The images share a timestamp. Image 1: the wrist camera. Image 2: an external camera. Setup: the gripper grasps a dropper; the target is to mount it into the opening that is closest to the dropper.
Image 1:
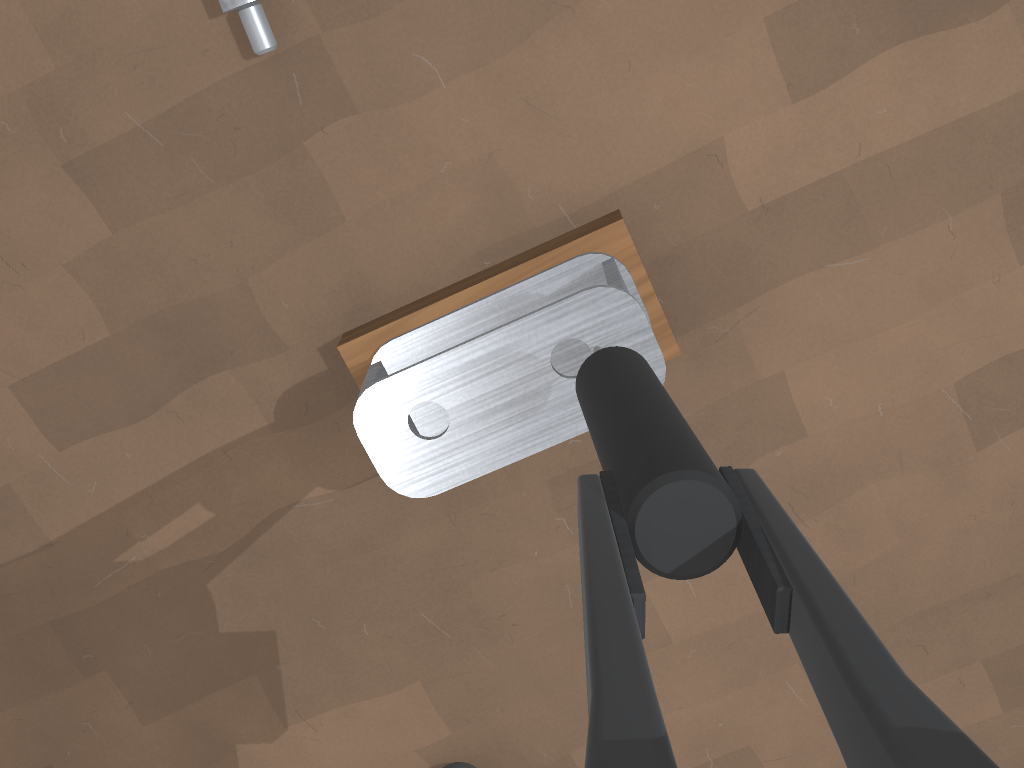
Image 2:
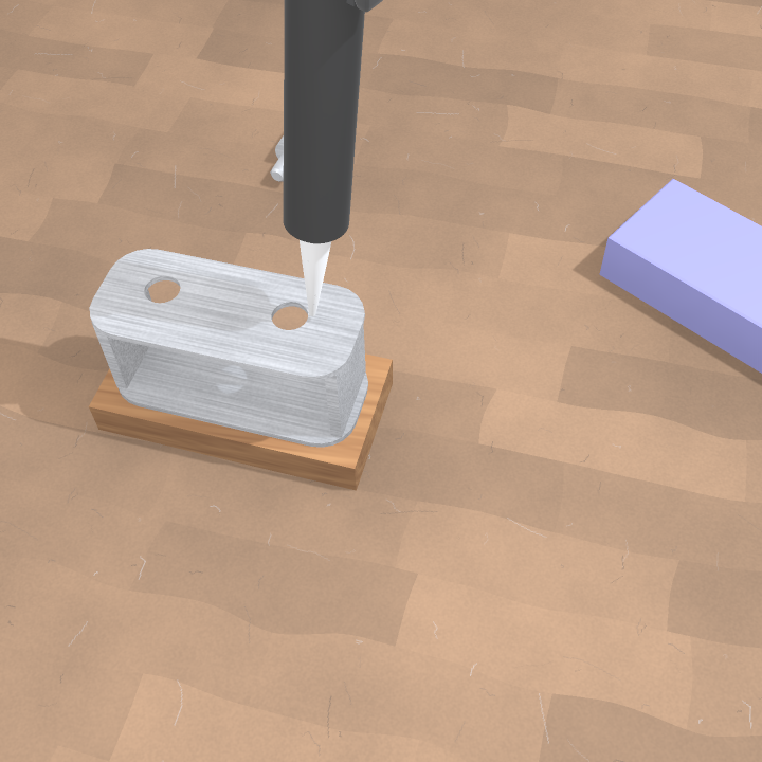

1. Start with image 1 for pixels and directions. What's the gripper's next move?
Tilt the dropper's back end 3° to the left and 5° away from the viewer, pivoting on its tip. Shift the dropper 5.8 mm to the left and 1.8 mm away from the viewer. Then push it straight in.

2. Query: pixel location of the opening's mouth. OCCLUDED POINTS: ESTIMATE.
[571, 358]

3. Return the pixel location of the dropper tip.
[597, 349]

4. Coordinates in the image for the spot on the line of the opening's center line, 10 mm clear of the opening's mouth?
[573, 374]

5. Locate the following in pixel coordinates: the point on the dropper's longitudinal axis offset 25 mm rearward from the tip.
[611, 377]

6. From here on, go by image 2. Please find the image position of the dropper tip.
[312, 313]

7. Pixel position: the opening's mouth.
[289, 315]

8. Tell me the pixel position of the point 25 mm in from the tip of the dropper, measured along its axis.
[315, 238]

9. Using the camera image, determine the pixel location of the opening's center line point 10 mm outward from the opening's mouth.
[285, 289]

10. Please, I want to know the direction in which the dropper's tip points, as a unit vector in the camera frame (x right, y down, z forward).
[-0.08, 0.63, 0.77]

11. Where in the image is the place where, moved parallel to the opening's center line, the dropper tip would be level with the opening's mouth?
[313, 319]

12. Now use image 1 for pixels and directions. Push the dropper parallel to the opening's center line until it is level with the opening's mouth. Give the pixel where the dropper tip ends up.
[596, 346]

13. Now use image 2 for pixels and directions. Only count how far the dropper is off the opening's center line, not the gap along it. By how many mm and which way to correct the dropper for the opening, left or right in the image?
5.6 mm left

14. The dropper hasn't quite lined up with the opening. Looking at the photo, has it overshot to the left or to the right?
It has overshot to the right.
